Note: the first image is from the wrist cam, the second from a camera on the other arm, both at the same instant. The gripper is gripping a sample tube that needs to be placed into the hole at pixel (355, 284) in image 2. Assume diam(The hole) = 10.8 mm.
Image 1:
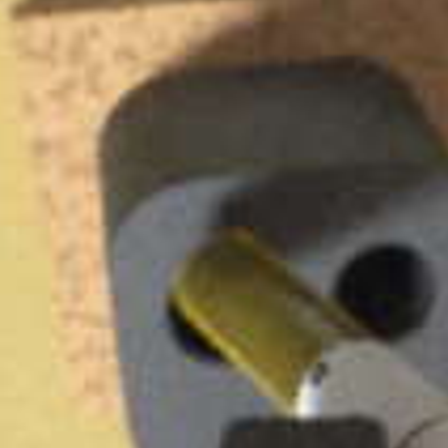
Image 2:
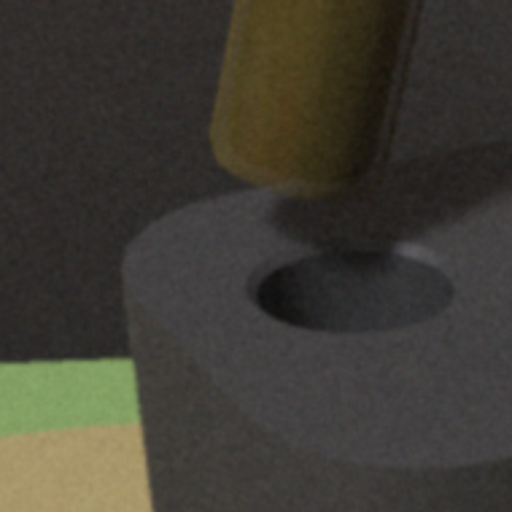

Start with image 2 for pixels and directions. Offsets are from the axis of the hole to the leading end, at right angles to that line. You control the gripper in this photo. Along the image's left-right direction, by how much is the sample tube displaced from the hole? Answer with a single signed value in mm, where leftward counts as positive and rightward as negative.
+3 mm
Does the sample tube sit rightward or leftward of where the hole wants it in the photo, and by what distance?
Leftward, 3 mm
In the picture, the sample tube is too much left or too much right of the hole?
Too much left
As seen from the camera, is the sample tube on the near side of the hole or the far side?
far
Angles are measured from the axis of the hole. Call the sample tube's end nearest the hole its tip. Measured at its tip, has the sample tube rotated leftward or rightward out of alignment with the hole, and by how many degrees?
Leftward, 16°
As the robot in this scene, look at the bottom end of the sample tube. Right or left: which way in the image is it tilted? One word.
left
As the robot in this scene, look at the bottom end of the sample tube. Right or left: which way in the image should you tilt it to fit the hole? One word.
right
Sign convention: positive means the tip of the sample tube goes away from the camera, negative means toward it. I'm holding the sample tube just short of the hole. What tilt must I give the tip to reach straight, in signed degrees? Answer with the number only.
7
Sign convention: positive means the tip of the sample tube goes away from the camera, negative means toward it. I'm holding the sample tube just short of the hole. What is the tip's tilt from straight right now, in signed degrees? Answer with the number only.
-7
